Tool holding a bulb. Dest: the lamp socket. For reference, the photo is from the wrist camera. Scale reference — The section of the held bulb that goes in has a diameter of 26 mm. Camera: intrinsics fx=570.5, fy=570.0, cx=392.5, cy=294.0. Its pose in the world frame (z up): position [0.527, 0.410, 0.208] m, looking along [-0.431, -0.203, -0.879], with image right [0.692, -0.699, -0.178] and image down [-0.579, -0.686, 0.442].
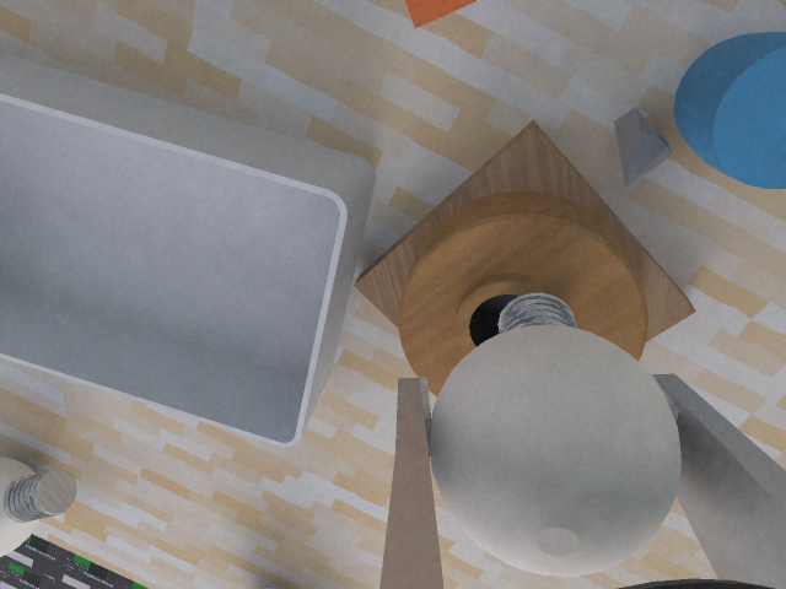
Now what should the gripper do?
Shift the bulb 9.8 mm left and 4.8 mm away from the camera. Then guide it straight in.

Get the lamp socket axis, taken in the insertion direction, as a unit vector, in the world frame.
[0.00, 0.00, -1.00]

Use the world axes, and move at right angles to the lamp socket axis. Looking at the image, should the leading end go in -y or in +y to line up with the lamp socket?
+y

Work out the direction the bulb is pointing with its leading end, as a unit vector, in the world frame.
[0.00, 0.01, -1.00]

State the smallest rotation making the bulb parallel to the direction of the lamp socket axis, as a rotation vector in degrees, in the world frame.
[-1, 0, 0]

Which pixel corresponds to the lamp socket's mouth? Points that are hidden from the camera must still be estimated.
(508, 328)

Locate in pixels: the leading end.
(536, 323)

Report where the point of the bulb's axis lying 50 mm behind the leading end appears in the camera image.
(545, 417)

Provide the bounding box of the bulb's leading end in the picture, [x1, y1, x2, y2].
[501, 293, 572, 352]

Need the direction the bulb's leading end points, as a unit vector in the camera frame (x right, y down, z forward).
[0.17, -0.45, 0.87]

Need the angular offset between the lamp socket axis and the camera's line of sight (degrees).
30°

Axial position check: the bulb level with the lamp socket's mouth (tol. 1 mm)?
No

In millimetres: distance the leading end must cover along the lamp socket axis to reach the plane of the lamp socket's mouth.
5.4 mm

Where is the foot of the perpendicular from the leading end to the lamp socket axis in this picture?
(508, 336)

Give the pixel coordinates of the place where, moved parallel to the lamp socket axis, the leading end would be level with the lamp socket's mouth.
(535, 316)
